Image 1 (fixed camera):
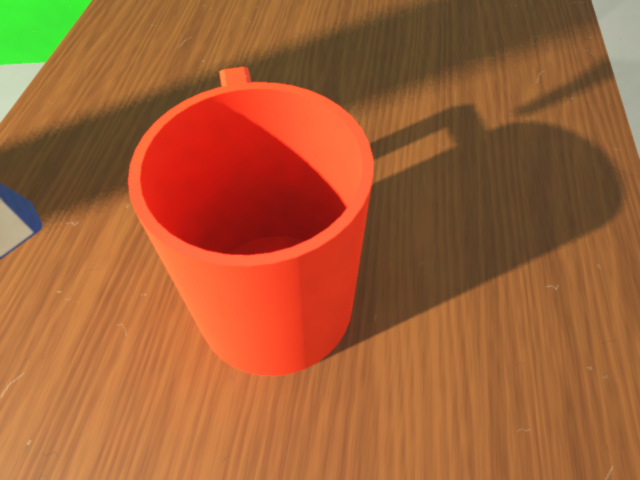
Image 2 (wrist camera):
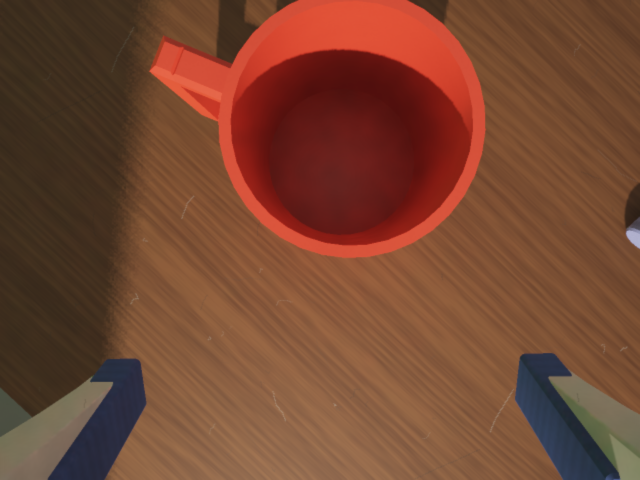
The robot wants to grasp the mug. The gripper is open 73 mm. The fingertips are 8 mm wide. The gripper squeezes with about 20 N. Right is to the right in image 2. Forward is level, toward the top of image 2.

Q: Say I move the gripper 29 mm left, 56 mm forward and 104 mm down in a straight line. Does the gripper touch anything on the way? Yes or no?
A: Yes
